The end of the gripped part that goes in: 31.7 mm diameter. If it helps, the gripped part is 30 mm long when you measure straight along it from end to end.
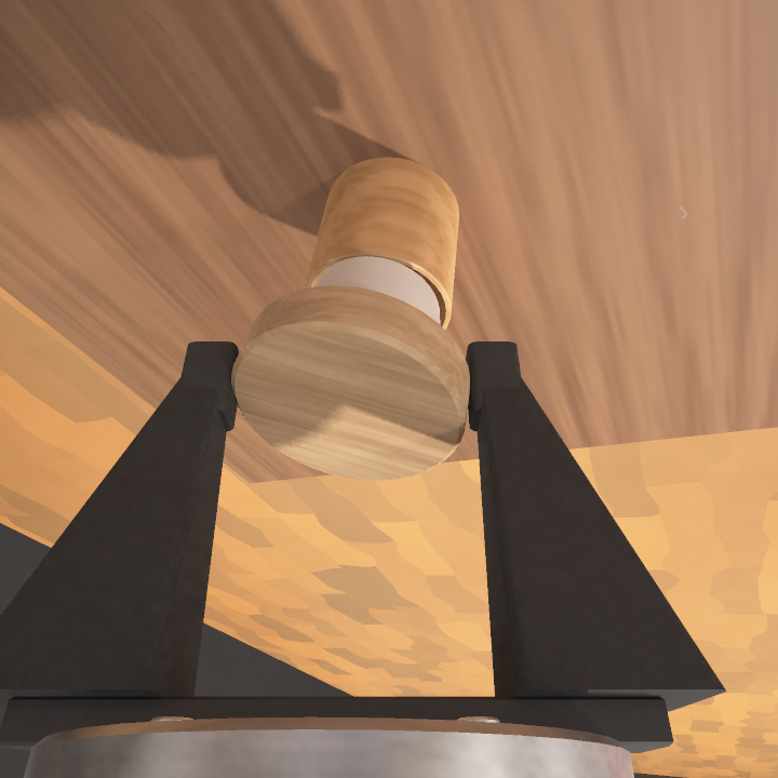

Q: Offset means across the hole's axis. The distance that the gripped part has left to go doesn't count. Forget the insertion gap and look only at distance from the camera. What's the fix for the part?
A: Move it away from the camera.
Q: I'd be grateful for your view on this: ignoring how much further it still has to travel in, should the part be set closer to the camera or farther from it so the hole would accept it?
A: farther
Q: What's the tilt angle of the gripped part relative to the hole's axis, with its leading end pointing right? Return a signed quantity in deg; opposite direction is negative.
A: 4.5
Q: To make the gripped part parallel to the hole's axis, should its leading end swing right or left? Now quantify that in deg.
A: left, 4.5°
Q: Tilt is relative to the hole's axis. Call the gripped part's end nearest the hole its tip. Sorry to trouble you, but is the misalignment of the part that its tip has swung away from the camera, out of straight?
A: Yes
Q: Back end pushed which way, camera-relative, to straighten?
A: Away from the camera.
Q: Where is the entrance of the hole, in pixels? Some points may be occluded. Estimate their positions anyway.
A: (376, 309)
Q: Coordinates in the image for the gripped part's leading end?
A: (376, 309)
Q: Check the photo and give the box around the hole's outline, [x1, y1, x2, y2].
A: [308, 258, 445, 351]
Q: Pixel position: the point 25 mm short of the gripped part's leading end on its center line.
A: (351, 395)
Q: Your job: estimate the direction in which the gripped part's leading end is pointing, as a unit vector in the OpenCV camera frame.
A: [0.18, -0.74, 0.65]
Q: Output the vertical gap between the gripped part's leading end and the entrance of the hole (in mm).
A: 7.9 mm
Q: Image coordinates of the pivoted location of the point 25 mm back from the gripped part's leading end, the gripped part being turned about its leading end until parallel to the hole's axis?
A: (359, 405)
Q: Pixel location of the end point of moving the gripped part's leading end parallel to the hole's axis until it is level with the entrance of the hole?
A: (380, 282)
